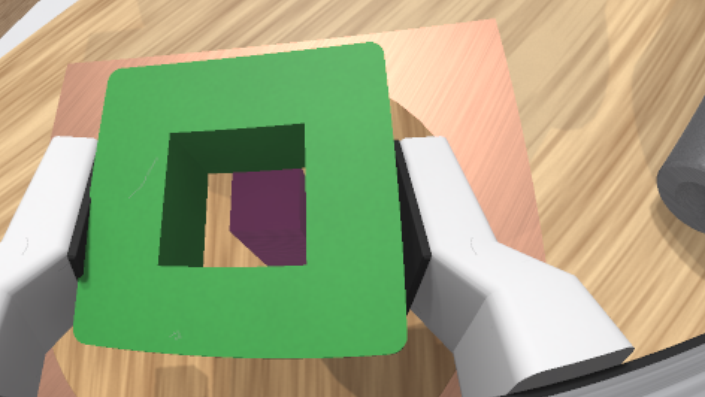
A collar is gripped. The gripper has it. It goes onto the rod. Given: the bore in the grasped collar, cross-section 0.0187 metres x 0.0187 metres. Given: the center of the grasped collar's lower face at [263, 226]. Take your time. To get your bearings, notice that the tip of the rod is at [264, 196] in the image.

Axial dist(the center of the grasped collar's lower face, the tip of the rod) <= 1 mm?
yes
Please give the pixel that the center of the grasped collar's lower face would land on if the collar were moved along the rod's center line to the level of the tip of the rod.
[264, 228]
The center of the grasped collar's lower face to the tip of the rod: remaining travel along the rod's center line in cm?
0.10 cm
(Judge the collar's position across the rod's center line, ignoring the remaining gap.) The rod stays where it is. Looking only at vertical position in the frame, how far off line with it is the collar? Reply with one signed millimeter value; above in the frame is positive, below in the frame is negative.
-5.3 mm
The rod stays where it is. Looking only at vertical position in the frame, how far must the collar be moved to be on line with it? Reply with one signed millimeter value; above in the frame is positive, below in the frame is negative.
+5.3 mm
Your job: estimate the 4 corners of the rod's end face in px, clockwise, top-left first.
[232, 166], [299, 162], [299, 228], [229, 231]
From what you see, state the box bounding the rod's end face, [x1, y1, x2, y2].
[229, 162, 299, 231]
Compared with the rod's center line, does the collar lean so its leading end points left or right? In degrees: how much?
right, 1°
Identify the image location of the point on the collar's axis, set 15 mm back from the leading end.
[237, 200]
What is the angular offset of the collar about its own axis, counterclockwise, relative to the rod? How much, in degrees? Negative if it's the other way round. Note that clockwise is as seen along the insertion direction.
0
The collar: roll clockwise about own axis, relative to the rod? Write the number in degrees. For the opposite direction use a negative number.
0
